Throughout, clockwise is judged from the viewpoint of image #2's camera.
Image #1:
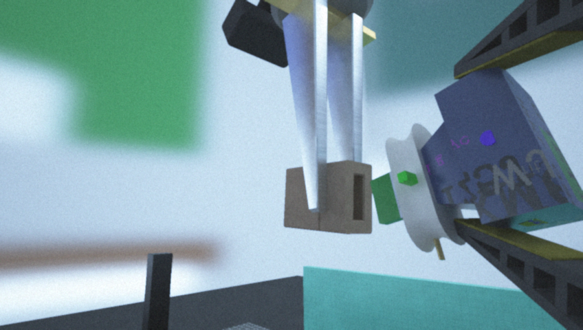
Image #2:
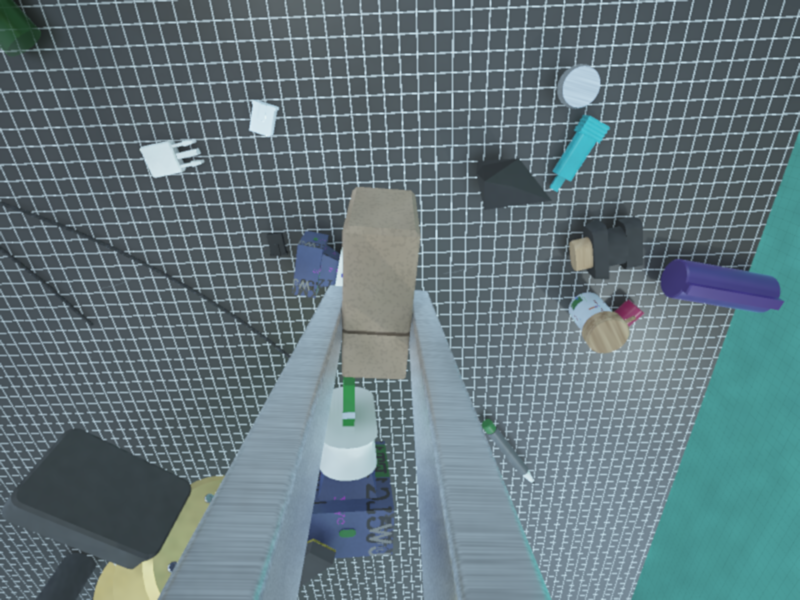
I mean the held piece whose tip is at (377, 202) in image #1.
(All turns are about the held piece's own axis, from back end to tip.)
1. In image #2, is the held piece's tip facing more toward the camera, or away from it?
toward
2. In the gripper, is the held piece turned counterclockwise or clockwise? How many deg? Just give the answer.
counterclockwise, 16°
